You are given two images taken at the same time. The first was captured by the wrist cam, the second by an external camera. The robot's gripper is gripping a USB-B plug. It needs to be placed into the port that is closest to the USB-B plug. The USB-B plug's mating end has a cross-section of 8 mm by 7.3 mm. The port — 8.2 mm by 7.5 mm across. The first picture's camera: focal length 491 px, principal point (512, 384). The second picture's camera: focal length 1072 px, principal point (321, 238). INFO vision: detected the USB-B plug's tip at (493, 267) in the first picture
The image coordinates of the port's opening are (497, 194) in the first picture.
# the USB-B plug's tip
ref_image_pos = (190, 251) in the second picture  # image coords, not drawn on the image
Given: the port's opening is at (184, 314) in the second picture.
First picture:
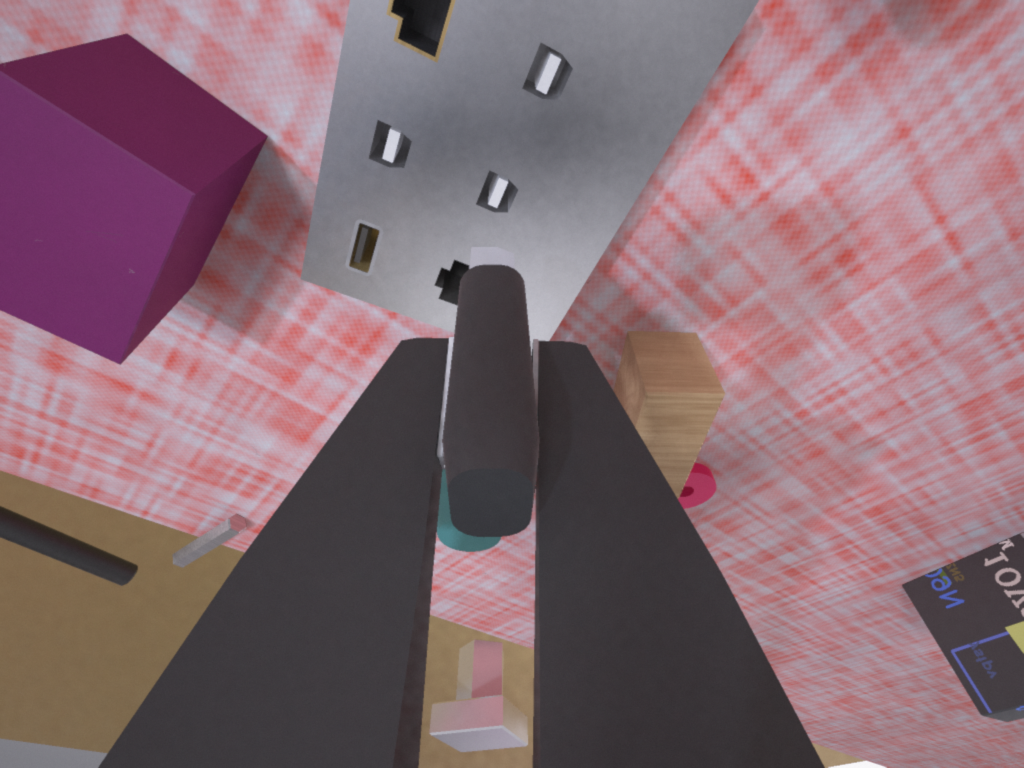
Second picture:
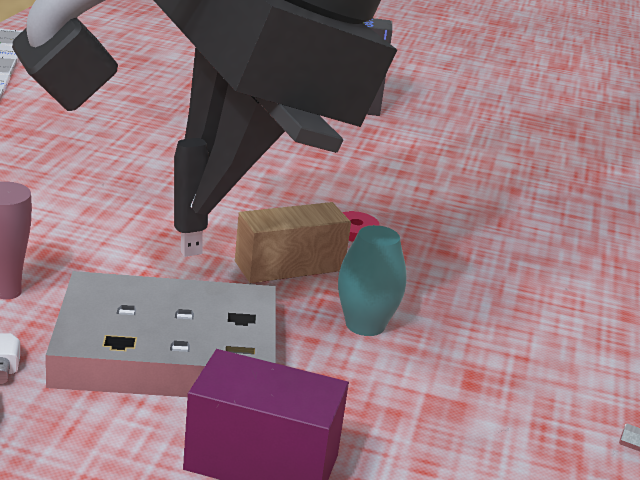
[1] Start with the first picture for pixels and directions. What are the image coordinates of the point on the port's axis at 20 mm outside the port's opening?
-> (496, 234)
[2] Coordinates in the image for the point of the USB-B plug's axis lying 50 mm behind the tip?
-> (490, 500)
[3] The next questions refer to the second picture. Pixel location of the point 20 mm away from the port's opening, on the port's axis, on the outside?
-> (186, 275)
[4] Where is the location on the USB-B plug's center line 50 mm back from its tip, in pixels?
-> (191, 143)
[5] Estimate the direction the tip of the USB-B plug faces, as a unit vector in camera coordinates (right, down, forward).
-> [-0.07, 0.88, 0.48]
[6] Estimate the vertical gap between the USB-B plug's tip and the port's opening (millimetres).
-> 32 mm
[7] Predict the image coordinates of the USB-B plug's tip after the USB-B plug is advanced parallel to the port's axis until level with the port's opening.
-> (186, 314)
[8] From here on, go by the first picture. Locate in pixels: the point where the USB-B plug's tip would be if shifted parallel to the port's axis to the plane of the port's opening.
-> (496, 198)
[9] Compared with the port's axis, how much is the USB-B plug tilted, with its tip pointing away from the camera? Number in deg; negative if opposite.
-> 2.0
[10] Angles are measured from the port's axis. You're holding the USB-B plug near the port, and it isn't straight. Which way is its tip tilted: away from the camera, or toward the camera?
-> away
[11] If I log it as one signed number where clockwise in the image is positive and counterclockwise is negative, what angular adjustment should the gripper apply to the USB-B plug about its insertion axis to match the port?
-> 23.3°
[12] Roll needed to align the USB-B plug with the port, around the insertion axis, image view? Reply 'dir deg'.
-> cw 23.3
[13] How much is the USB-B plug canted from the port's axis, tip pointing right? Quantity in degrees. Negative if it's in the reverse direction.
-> -1.1
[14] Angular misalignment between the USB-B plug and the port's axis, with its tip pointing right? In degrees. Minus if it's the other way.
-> -1.1
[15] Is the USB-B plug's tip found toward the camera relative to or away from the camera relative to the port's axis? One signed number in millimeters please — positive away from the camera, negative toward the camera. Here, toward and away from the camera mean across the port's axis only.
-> 1
